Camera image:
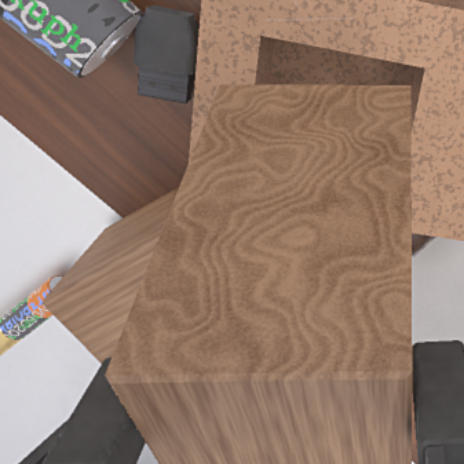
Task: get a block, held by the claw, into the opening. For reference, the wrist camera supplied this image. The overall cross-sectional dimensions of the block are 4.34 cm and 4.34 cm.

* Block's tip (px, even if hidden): [324, 154]
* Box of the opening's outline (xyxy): [243, 35, 425, 211]
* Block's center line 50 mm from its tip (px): [299, 322]
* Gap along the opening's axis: 20 mm
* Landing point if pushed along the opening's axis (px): [331, 128]

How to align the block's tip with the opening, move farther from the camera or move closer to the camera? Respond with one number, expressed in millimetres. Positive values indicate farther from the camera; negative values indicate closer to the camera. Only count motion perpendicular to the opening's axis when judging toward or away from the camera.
0

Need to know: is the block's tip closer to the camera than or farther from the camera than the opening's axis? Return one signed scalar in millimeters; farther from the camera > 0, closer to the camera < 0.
0

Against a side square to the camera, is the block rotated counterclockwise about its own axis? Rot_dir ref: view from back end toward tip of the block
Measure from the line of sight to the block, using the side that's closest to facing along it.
Yes

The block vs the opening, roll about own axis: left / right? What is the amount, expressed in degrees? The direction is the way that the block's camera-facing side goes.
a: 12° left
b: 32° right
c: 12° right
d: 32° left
a

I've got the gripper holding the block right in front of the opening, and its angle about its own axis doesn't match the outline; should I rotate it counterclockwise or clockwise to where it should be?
Rotate it 12° clockwise.

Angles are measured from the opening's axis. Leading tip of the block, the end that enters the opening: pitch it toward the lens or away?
Away

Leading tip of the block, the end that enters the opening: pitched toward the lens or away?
Toward the lens
